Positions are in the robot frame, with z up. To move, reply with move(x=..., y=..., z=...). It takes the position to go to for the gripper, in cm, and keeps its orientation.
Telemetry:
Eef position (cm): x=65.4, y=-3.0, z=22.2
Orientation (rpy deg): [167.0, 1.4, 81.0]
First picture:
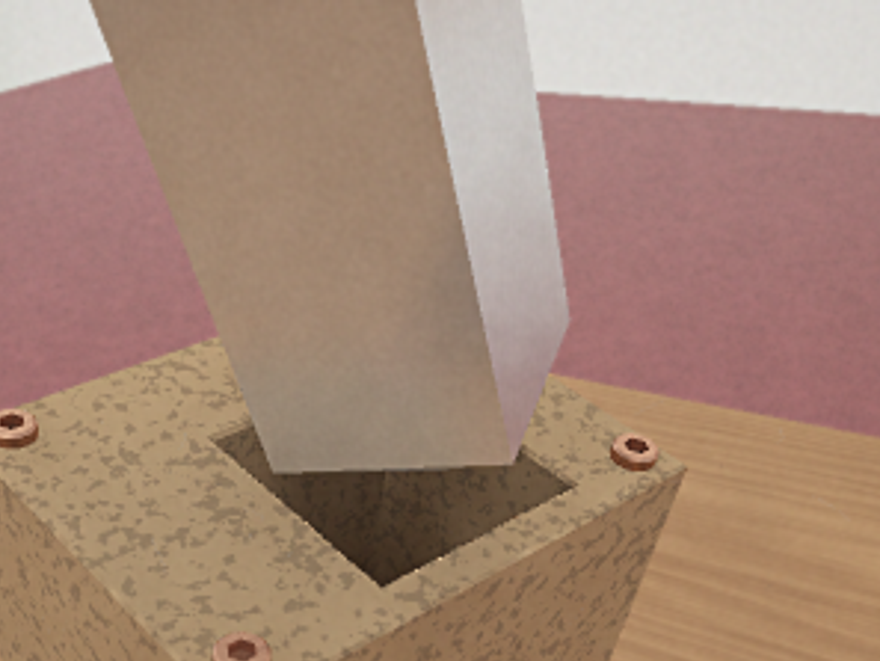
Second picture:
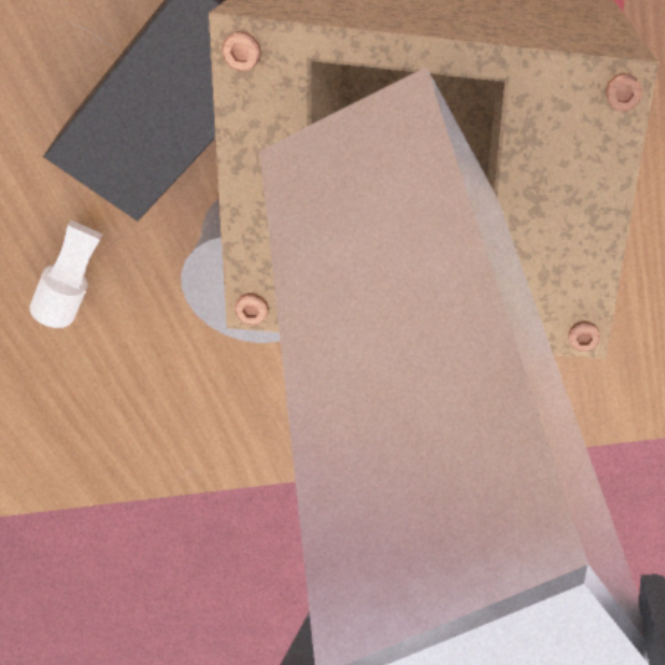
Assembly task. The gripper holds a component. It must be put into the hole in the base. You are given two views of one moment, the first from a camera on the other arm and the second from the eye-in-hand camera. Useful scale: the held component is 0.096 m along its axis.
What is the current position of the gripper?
x=65.4, y=-3.0, z=22.2
